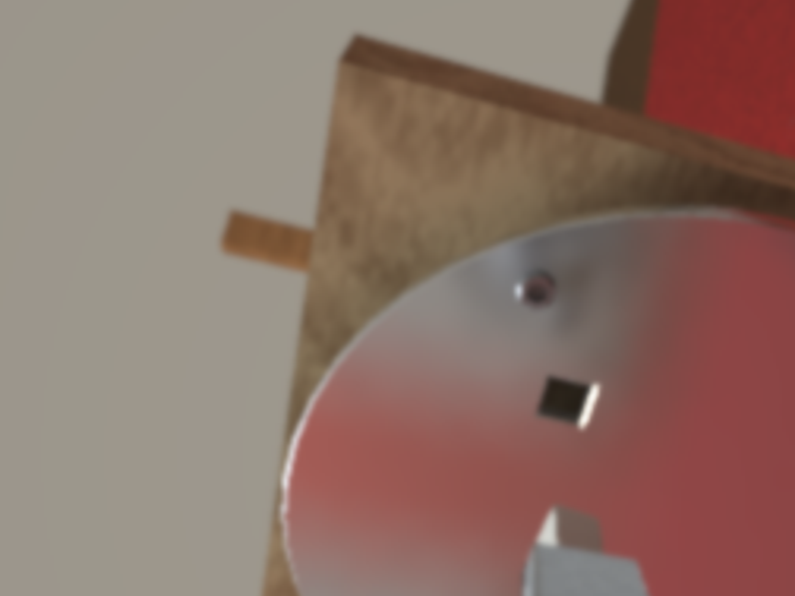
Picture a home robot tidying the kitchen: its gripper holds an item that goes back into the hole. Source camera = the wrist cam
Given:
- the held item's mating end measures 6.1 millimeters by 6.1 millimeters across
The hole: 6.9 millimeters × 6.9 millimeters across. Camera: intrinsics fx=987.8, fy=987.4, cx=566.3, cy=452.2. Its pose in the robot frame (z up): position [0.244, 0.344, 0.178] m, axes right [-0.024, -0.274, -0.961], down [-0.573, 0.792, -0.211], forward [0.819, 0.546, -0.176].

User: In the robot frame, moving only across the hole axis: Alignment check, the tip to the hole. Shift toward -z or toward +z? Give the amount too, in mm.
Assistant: -z, 0.1 mm

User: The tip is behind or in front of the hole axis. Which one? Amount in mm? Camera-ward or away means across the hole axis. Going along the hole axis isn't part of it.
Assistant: behind, 0.8 mm

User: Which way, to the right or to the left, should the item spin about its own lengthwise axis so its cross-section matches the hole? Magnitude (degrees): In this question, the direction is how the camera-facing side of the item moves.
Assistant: left, 6.0°

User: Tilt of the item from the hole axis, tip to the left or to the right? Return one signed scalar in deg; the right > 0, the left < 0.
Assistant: -1.9

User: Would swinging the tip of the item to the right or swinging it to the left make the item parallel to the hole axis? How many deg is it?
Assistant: right, 1.9°

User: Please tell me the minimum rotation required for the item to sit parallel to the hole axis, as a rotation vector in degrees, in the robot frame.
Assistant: [0, 0, -7]

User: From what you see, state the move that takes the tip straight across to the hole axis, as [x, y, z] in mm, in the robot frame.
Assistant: [0.0, -0.8, -0.1]
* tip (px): (566, 521)
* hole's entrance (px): (565, 401)
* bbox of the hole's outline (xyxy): [537, 377, 594, 425]
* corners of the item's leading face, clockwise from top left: (558, 504), (586, 513), (575, 537), (546, 529)
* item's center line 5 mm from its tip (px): (568, 544)
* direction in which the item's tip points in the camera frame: [-0.05, -0.50, 0.87]
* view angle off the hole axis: 33.4°
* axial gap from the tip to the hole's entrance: 26.4 mm
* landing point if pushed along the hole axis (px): (563, 406)
